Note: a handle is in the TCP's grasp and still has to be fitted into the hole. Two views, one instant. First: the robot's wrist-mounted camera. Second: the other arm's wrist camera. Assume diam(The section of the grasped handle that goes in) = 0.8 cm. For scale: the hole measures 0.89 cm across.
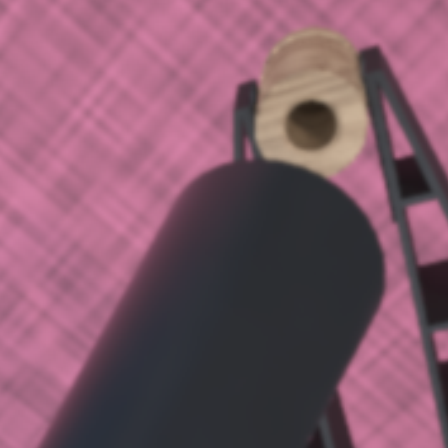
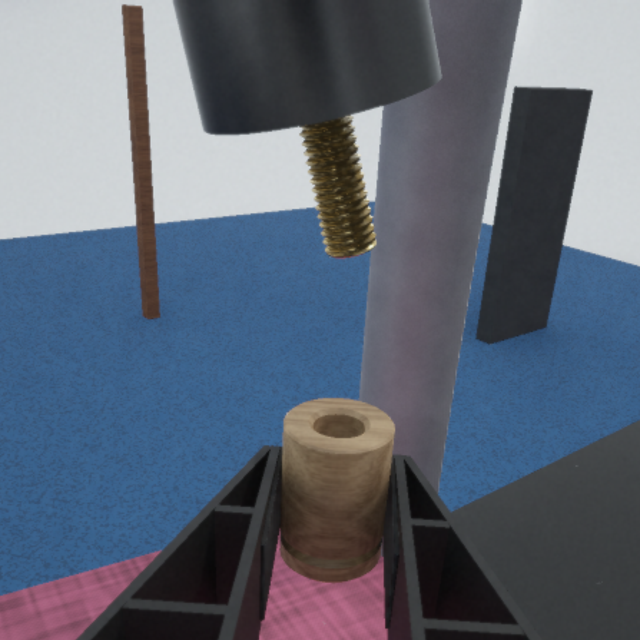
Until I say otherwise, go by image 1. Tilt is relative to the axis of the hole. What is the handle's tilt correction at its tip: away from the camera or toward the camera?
The tip needs 7° away from the camera.
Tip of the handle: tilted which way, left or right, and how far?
14° to the right
